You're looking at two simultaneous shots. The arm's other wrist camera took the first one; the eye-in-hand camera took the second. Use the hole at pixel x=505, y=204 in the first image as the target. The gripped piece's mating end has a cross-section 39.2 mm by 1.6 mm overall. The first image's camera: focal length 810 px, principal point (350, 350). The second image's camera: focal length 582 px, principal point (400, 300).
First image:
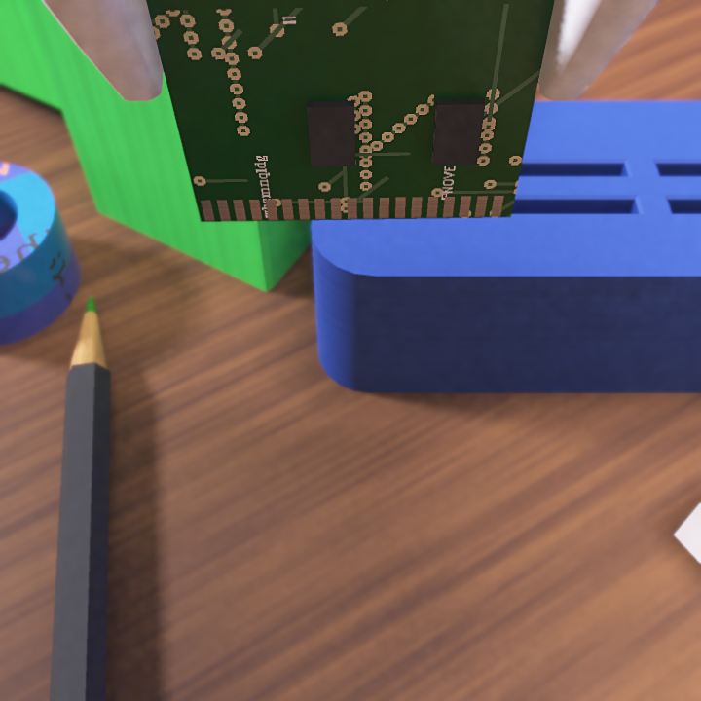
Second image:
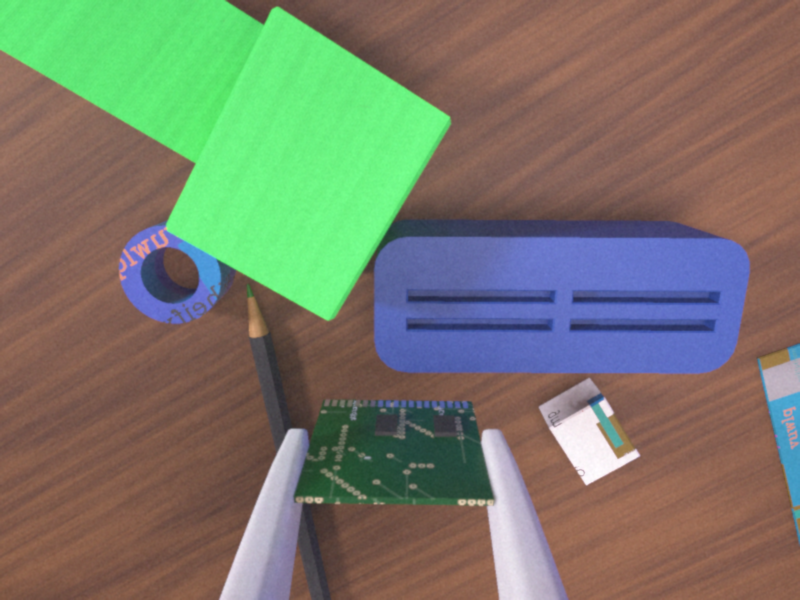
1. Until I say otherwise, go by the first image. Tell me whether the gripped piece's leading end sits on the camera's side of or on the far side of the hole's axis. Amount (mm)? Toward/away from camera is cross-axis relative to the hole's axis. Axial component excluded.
camera's side, 20.1 mm
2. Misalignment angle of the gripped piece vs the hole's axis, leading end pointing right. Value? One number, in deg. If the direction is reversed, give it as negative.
1
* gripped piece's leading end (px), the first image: (355, 216)
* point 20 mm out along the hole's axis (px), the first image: (528, 95)
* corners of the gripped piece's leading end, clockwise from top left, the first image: (203, 214), (508, 209), (510, 218), (201, 223)
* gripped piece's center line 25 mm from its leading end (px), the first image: (351, 42)
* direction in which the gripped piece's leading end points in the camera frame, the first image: [0.02, 0.57, 0.82]
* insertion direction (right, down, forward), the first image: [0.00, 0.58, 0.82]
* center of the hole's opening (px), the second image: (480, 325)
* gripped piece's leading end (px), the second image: (397, 402)
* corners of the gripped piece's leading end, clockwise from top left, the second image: (323, 398), (471, 400), (471, 406), (324, 404)
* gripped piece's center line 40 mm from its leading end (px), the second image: (393, 494)
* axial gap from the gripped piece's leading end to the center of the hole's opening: 14.5 mm
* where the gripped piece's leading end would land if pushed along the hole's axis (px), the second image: (397, 380)
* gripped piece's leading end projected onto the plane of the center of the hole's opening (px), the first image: (354, 289)
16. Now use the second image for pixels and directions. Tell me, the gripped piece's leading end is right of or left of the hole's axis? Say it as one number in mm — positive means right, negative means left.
-26.0
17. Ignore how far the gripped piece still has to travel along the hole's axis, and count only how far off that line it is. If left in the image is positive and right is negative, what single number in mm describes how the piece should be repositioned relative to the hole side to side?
-26.0 mm
